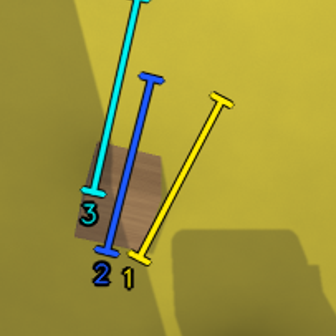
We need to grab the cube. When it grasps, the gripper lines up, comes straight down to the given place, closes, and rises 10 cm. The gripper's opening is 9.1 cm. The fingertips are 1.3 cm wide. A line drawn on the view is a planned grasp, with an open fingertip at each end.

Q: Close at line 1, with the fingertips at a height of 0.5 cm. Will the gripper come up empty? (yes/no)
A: yes
